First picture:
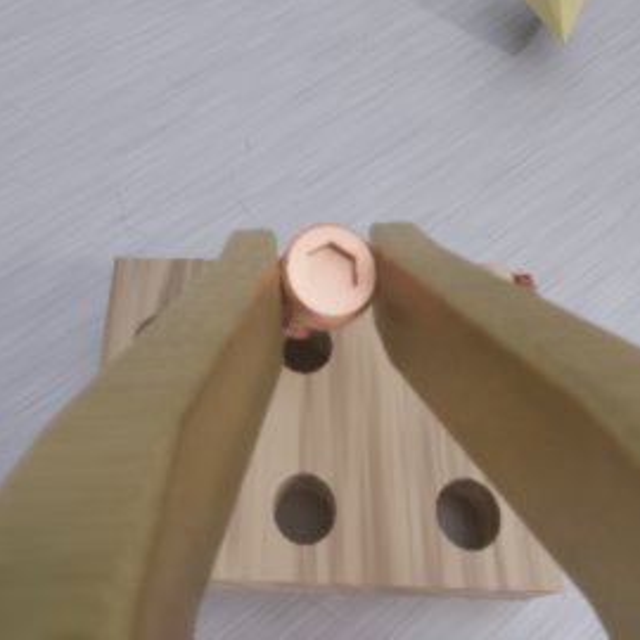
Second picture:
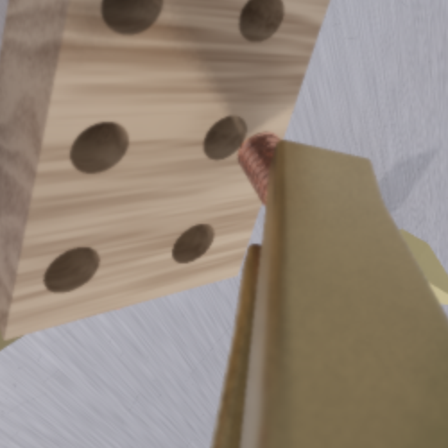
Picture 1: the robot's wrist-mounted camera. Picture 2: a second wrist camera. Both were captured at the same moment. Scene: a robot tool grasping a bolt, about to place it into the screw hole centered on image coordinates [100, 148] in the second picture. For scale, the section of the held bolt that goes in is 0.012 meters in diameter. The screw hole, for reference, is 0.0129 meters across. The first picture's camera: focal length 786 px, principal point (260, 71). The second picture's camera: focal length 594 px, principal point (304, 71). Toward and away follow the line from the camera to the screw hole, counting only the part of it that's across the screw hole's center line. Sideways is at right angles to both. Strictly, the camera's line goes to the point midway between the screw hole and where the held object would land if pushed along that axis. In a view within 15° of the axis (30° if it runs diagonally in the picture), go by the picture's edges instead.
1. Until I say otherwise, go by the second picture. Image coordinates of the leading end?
(258, 148)
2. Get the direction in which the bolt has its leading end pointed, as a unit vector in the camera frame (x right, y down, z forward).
[-0.46, -0.56, 0.68]
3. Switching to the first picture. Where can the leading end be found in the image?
(299, 312)
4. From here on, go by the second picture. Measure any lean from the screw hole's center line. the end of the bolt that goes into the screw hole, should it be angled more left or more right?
left
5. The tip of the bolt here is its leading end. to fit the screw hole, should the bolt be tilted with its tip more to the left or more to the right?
left
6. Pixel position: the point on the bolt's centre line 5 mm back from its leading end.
(266, 162)
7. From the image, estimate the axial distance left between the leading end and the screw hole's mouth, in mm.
8 mm
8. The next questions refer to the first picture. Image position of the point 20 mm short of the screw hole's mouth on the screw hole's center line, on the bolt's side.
(305, 491)
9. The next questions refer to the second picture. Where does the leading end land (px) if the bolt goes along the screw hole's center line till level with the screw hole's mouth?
(241, 133)
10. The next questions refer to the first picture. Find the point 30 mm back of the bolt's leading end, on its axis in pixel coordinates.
(326, 277)
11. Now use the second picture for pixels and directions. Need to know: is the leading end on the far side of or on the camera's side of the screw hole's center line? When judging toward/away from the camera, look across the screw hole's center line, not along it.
Far side
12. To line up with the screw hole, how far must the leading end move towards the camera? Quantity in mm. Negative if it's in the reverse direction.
27
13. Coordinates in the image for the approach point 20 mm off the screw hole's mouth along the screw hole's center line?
(140, 201)
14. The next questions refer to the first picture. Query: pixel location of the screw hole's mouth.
(304, 508)
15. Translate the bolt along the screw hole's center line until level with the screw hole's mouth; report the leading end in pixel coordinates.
(299, 323)
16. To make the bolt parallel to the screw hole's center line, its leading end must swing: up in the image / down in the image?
Down
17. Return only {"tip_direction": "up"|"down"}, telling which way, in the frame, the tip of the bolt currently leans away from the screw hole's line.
{"tip_direction": "up"}
